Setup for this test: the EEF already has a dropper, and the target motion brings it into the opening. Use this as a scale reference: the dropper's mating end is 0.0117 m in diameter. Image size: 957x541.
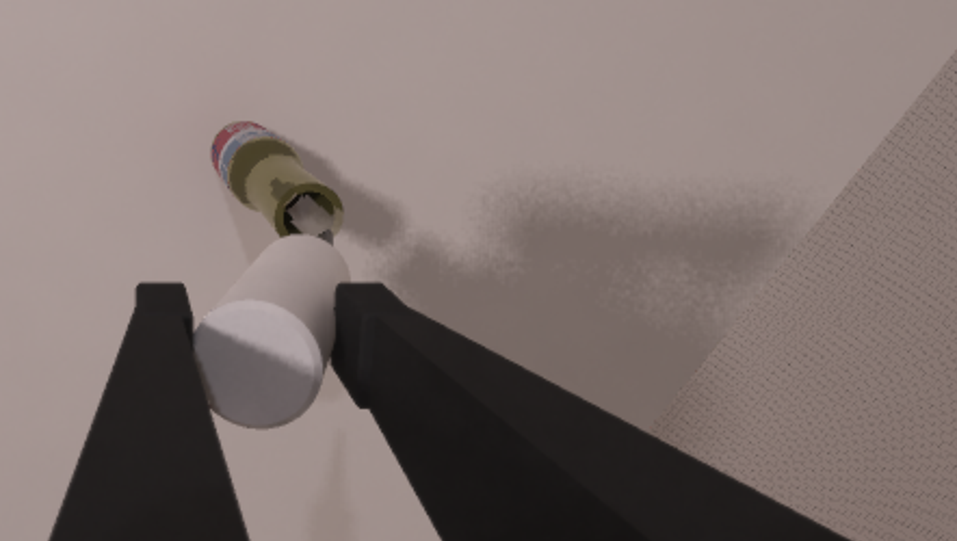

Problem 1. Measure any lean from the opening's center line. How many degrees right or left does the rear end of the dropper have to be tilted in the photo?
20° right.
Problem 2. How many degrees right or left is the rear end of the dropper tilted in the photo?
20° left.
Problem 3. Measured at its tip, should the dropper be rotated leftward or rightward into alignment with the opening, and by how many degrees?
Leftward, 20°
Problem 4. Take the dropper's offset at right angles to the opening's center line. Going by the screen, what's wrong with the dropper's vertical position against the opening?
It's high
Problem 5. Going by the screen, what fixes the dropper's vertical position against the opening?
Bring it lower
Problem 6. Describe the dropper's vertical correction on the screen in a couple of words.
Move it down
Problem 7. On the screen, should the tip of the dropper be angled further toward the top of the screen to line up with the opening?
Yes
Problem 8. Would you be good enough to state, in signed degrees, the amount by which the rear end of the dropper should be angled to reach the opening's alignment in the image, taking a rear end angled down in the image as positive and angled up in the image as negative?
+3°
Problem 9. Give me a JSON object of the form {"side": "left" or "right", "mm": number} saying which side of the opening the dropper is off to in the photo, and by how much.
{"side": "left", "mm": 2.4}
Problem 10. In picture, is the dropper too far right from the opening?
No
